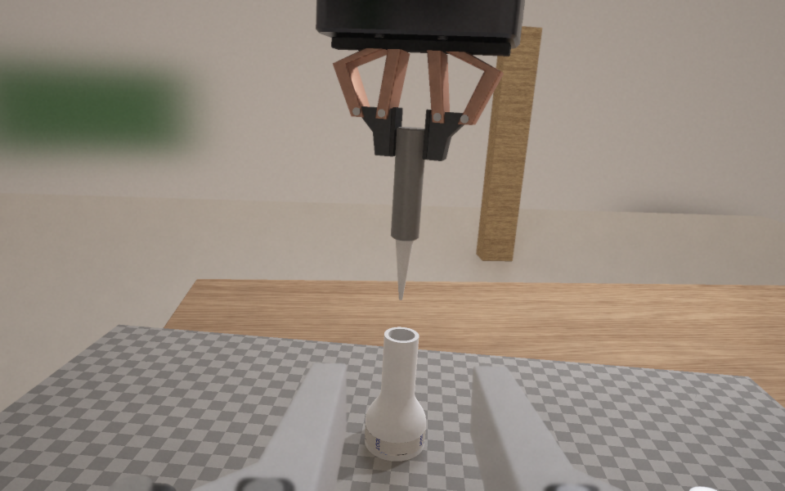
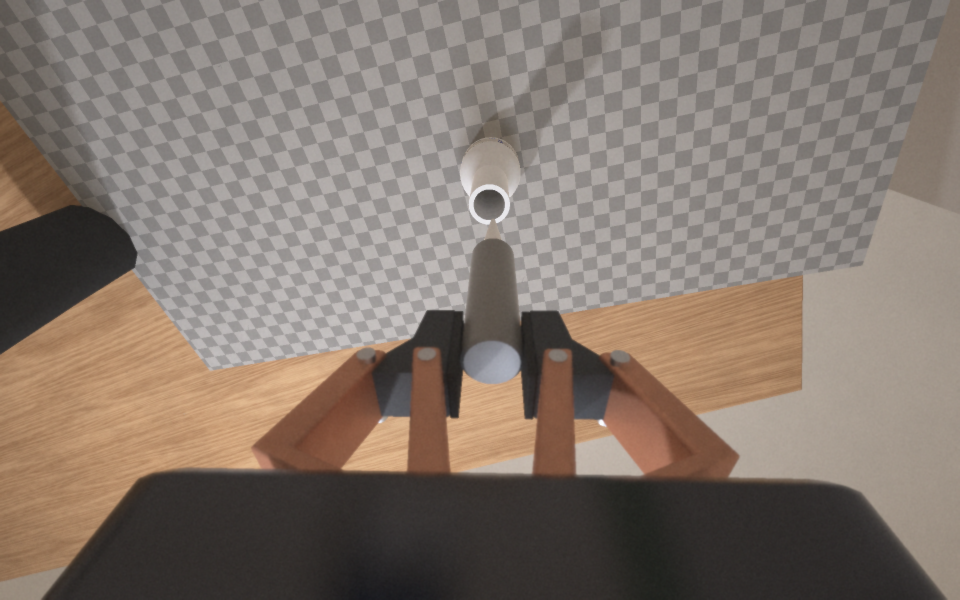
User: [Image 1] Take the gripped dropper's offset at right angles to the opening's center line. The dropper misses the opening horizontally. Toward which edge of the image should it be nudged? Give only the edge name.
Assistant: right
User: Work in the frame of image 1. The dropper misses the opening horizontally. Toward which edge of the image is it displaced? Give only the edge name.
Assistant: left
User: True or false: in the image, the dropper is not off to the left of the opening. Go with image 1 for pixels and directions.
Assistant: False
